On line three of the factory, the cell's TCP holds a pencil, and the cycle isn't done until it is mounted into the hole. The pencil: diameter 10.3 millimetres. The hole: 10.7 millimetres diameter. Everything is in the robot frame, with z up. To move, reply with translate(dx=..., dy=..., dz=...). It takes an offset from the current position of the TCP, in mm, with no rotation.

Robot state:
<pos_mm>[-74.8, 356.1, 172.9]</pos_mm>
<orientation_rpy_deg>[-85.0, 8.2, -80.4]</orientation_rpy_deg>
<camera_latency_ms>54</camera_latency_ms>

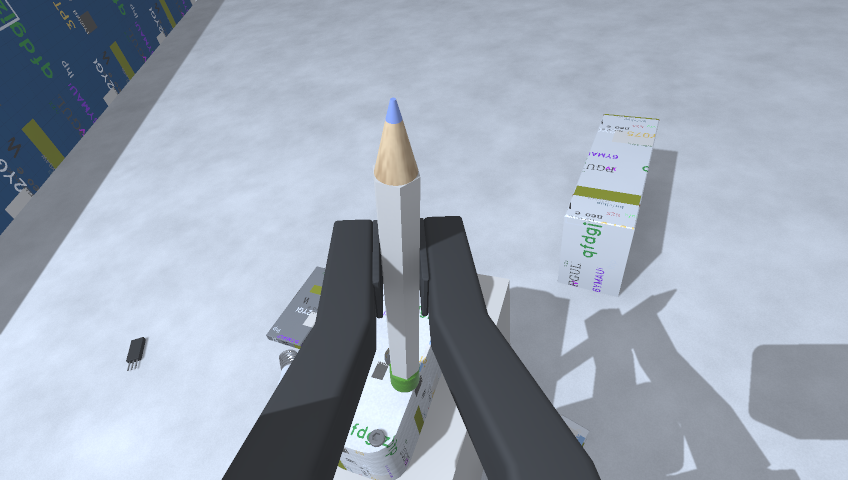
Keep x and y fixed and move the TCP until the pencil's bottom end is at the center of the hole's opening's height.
translate(dx=0.0, dy=0.0, dz=-4.7)
